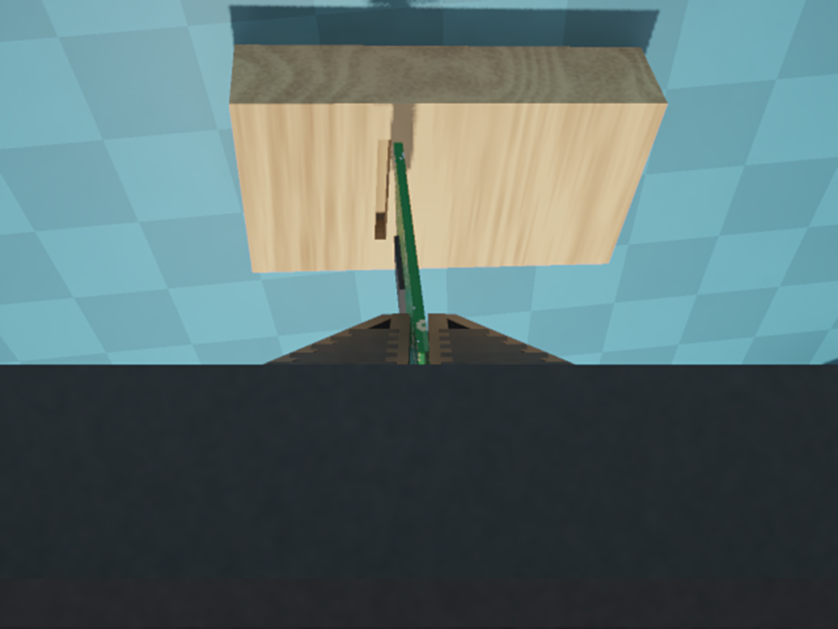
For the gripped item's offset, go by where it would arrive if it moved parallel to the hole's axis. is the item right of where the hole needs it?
yes
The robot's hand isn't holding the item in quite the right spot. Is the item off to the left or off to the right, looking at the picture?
It's off to the right.
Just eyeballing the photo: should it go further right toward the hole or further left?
It should go further left.
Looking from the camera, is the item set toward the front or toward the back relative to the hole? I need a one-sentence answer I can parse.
It is set toward the front.
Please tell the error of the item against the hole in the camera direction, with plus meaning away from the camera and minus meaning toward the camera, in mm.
-7 mm
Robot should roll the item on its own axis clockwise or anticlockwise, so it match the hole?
clockwise
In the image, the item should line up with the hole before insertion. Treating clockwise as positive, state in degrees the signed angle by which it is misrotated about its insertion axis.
-4°
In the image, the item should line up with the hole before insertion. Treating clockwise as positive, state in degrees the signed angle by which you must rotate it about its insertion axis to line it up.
+4°
